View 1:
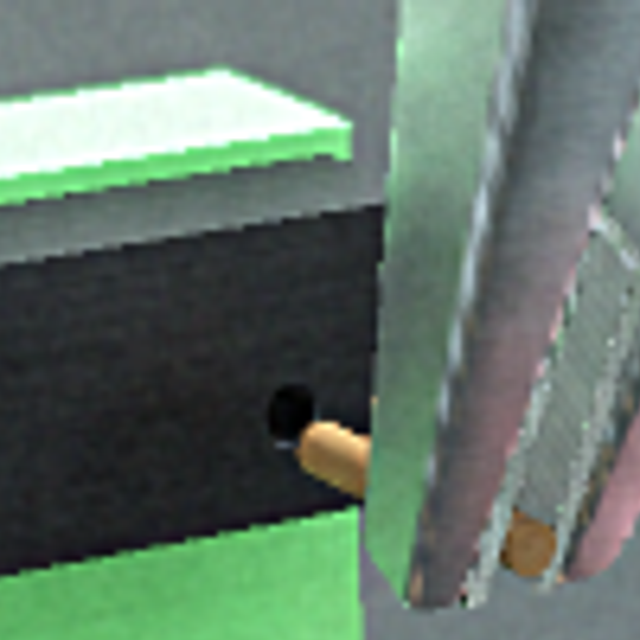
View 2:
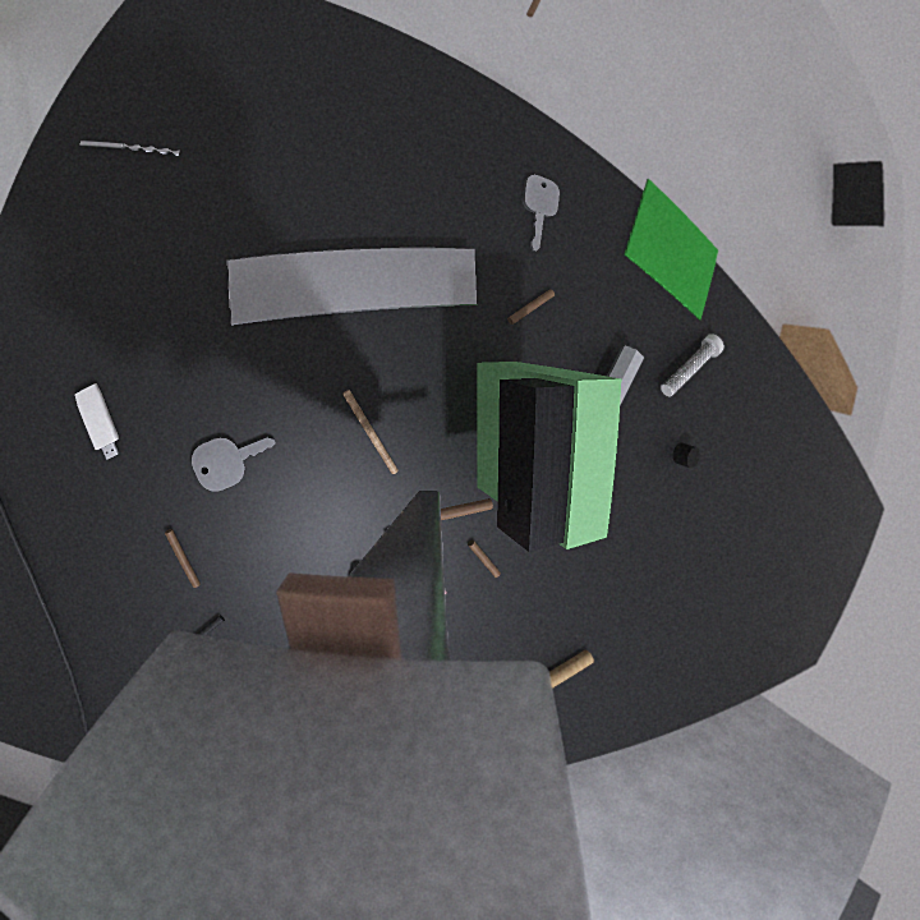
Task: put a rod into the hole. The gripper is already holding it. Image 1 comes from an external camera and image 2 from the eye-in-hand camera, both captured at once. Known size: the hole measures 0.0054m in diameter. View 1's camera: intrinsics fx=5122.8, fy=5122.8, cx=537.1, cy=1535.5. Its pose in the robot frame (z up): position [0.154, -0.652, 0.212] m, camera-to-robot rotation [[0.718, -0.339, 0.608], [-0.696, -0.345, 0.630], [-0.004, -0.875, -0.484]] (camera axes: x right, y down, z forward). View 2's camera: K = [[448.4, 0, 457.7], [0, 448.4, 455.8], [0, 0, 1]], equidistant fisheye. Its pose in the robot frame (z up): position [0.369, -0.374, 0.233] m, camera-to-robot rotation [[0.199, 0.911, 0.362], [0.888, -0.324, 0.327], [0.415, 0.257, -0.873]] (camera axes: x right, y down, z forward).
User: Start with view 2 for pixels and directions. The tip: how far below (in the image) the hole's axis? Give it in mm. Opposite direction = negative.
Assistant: -2.2
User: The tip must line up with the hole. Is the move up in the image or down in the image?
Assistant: down
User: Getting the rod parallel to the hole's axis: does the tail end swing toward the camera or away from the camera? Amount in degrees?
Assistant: toward, 1°
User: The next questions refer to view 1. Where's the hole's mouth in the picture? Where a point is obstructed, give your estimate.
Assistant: x=292, y=414
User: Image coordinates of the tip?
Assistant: x=321, y=449
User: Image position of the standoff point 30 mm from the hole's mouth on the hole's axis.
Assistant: x=457, y=496
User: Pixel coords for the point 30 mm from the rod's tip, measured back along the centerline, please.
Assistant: x=497, y=532
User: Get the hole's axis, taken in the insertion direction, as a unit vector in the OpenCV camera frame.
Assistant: [-0.53, -0.41, 0.74]
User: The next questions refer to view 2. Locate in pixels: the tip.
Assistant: x=490, y=503
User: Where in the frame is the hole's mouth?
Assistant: x=508, y=505
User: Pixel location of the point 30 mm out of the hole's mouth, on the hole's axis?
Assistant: x=448, y=517
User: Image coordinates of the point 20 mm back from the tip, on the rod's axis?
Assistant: x=449, y=512
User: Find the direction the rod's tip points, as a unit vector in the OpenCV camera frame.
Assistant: [0.91, -0.15, 0.39]
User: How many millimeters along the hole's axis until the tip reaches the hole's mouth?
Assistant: 9.3 mm
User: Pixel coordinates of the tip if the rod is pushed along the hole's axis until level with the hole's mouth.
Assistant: x=508, y=500
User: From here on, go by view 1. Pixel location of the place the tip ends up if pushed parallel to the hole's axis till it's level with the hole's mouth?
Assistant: x=272, y=424
